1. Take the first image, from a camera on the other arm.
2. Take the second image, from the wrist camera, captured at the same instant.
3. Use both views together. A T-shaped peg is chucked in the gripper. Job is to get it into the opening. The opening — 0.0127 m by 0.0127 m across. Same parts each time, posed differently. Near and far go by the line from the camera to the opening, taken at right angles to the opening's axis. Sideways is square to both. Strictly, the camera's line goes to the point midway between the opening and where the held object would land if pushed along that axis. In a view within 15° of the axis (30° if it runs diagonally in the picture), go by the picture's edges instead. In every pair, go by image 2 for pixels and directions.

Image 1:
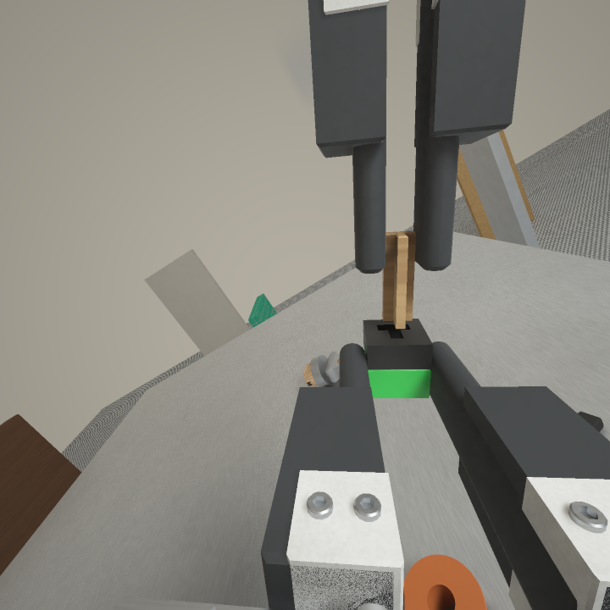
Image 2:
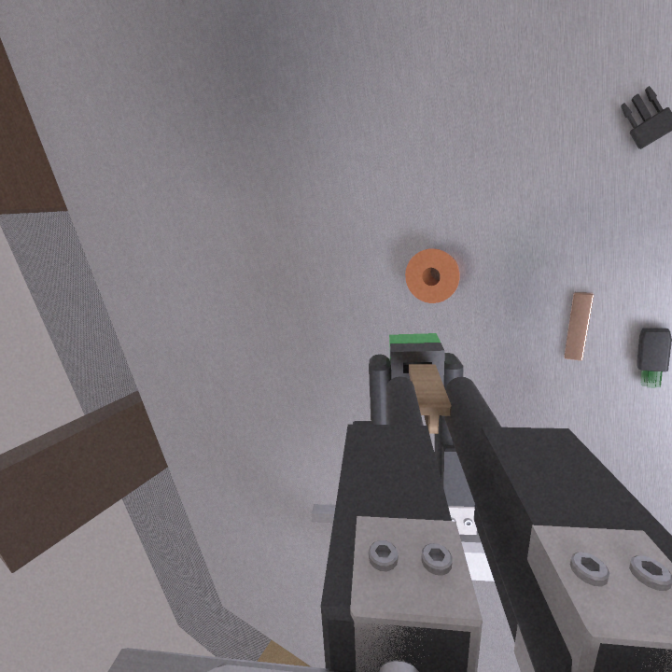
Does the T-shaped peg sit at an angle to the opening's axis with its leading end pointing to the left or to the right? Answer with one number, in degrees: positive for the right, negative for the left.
0
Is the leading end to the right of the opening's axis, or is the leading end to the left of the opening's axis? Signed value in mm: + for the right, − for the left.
1.7
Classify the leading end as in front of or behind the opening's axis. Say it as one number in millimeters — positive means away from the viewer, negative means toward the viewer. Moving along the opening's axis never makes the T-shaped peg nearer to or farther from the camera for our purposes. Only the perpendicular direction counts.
-0.6
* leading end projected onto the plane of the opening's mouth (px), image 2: [420, 373]

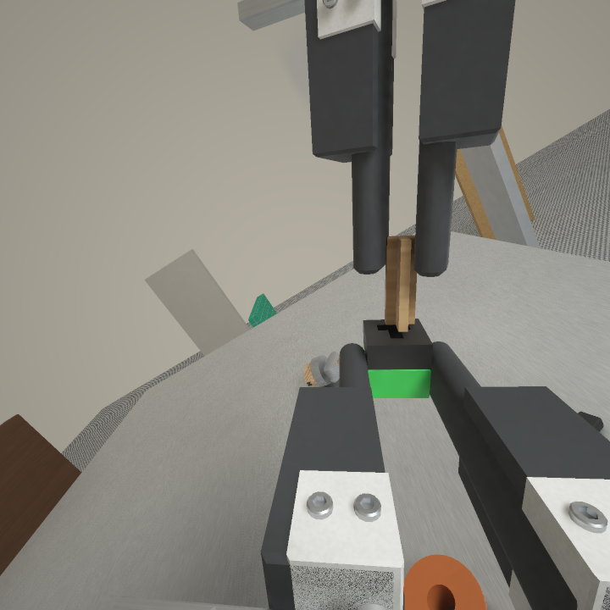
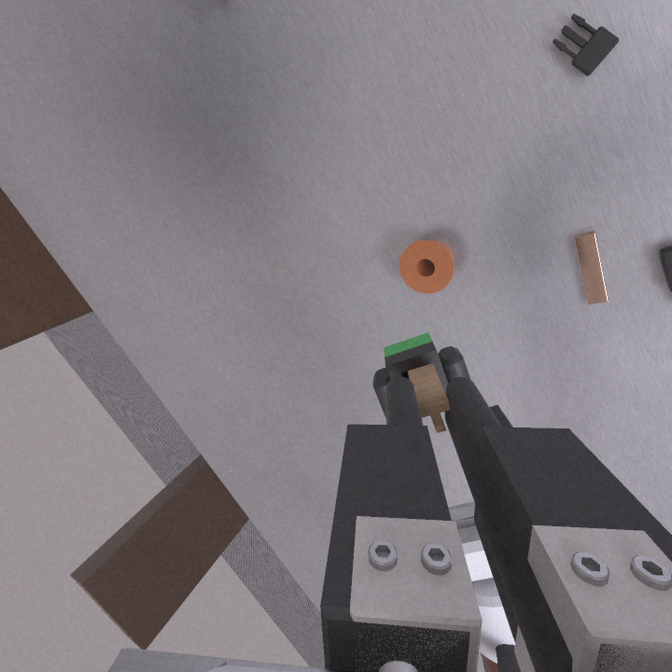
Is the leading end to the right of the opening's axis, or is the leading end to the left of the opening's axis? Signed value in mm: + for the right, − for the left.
2.4
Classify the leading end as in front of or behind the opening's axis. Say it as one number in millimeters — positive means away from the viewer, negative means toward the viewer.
-1.3
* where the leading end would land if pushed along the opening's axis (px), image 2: [423, 376]

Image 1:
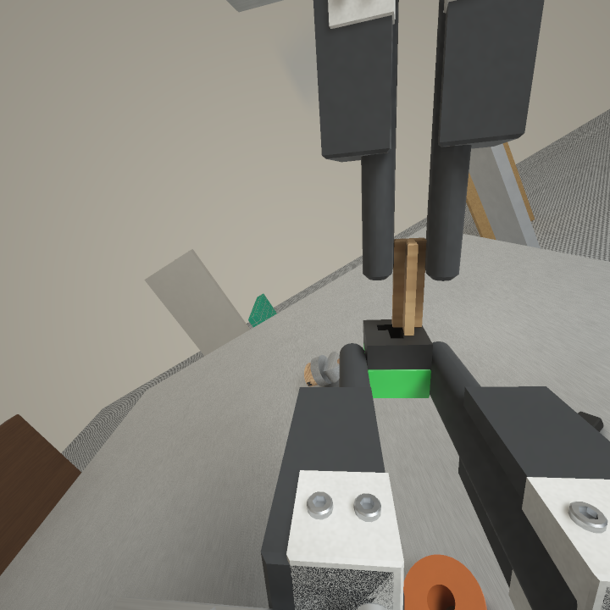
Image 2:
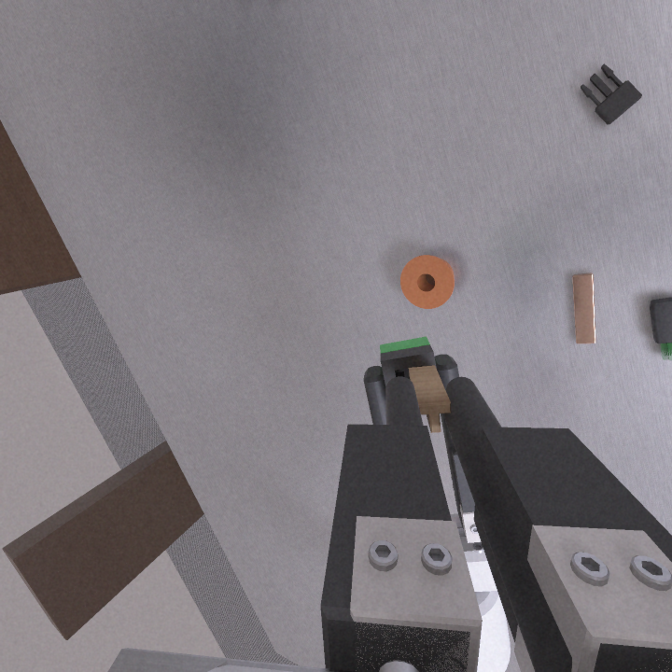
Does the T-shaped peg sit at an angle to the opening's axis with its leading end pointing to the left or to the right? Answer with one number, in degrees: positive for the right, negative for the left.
0
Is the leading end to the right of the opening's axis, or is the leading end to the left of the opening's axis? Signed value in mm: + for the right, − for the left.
5.1
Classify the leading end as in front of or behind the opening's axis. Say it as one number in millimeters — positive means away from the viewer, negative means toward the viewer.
-0.1
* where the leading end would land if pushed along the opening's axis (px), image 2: [422, 377]

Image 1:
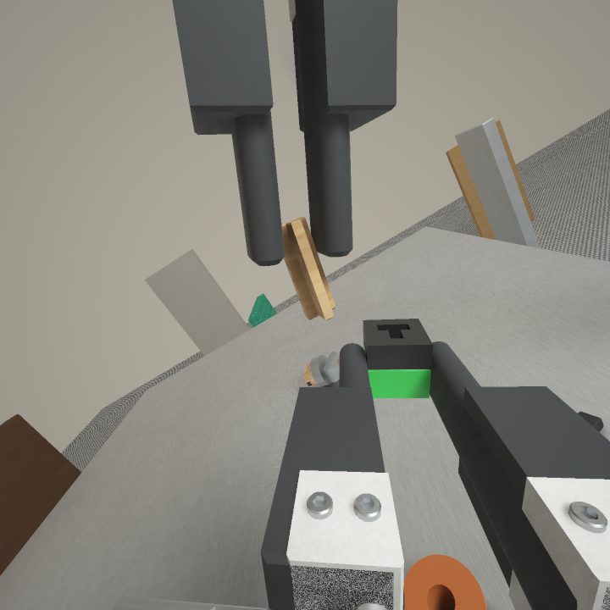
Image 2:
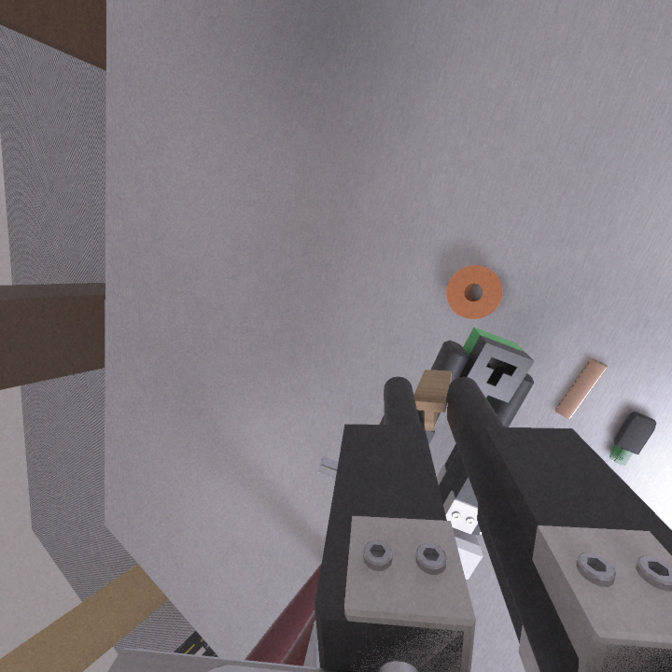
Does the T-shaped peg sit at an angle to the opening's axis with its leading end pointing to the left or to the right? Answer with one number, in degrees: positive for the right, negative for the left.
9
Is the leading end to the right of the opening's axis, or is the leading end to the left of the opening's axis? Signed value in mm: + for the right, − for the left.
-24.8
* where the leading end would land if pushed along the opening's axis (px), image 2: [434, 370]
